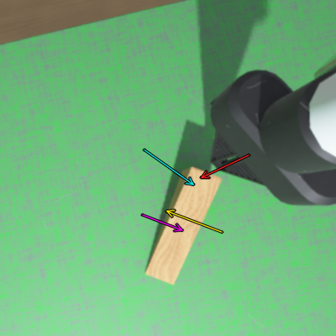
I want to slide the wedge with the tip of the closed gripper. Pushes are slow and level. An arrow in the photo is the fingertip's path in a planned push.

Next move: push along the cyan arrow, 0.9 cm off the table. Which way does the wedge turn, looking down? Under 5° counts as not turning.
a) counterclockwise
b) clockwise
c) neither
b
